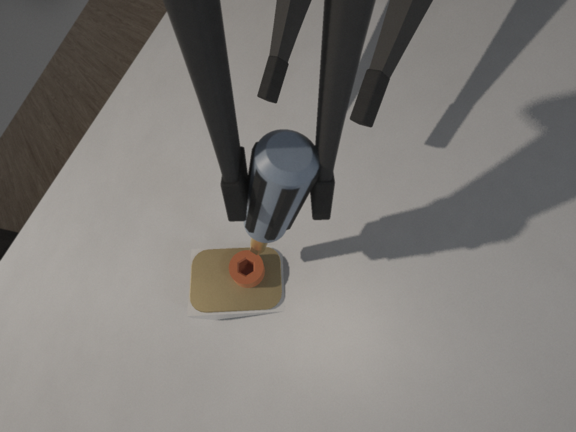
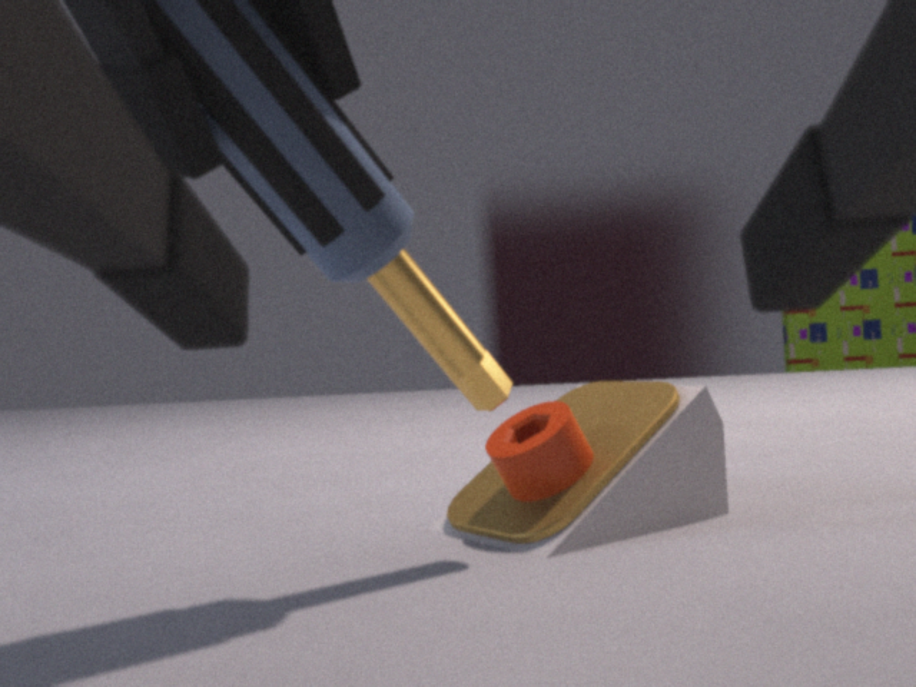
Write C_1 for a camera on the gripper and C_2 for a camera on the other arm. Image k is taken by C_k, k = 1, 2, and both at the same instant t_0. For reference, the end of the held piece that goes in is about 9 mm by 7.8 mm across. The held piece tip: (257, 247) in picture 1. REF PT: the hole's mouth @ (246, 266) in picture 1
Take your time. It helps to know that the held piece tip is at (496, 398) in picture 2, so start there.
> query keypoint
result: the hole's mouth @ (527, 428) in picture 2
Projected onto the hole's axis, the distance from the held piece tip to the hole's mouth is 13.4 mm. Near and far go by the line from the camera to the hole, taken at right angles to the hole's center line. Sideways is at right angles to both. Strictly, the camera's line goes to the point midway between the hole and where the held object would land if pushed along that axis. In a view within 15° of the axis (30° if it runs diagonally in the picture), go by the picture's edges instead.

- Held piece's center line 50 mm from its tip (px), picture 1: (268, 213)
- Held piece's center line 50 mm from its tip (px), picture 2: (337, 204)
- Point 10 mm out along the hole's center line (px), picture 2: (506, 390)
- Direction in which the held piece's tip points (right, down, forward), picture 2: [0.59, 0.72, 0.37]
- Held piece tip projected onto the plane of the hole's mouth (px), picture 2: (525, 452)
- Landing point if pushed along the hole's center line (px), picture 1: (259, 254)
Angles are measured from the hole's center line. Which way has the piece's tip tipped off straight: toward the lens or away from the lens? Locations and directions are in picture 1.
Away from the lens, by 4°.
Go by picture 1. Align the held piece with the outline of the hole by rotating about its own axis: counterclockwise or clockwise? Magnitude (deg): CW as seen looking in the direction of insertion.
Counterclockwise, 2°
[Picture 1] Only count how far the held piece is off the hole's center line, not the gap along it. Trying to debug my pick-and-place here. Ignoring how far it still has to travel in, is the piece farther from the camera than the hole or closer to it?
Farther
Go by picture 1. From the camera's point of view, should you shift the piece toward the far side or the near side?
The near side
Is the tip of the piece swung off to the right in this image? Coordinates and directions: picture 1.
No.
